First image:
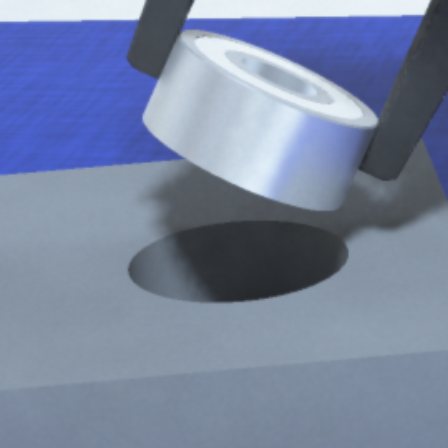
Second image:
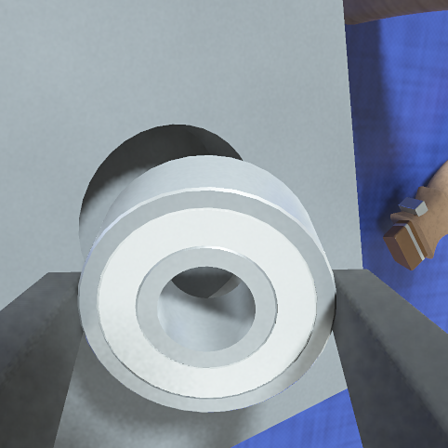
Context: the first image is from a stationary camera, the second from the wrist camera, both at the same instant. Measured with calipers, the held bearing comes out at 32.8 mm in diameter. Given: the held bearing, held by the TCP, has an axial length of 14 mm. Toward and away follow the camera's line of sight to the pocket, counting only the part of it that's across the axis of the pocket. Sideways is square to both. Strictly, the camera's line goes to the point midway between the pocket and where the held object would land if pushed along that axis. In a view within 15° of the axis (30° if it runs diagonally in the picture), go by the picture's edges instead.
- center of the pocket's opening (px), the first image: (238, 259)
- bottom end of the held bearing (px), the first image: (242, 158)
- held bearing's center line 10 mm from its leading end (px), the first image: (269, 99)
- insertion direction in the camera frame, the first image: [0.07, 0.98, 0.18]
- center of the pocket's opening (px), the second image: (174, 222)
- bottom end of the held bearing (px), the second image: (206, 261)
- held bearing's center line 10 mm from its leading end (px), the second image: (206, 295)
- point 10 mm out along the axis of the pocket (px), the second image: (200, 237)
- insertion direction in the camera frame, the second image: [-0.44, -0.22, 0.87]
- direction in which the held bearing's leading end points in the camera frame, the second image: [0.03, -0.37, 0.93]
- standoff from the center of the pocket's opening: 15 mm
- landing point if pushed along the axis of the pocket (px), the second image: (166, 235)
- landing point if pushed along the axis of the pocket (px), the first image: (250, 253)
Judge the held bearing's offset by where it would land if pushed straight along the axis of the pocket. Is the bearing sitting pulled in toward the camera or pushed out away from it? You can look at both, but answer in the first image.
Pushed out away from the camera, 2 mm.
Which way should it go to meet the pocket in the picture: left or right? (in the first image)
Left
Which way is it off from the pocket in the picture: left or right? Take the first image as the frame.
Right
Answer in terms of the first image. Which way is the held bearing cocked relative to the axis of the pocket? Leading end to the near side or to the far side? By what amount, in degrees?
near side, 3 degrees
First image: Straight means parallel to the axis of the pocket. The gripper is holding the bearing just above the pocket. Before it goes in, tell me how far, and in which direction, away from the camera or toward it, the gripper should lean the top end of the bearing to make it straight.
3 degrees, toward the camera
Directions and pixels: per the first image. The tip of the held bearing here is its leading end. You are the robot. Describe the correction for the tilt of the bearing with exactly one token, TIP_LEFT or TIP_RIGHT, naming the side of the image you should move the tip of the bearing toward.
TIP_RIGHT
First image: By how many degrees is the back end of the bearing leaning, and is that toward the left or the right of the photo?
28°, toward the right.
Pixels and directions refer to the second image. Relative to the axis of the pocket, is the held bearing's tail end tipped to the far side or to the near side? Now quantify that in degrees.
near side, 19 degrees
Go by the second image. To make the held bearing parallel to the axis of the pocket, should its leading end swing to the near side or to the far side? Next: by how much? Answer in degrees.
near side, 19 degrees
